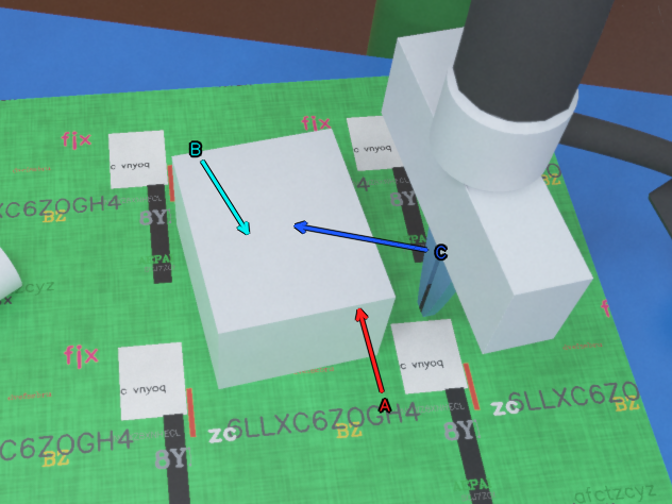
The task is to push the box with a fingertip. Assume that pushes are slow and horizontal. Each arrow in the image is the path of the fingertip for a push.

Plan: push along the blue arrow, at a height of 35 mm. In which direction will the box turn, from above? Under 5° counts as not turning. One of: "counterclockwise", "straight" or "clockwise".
counterclockwise
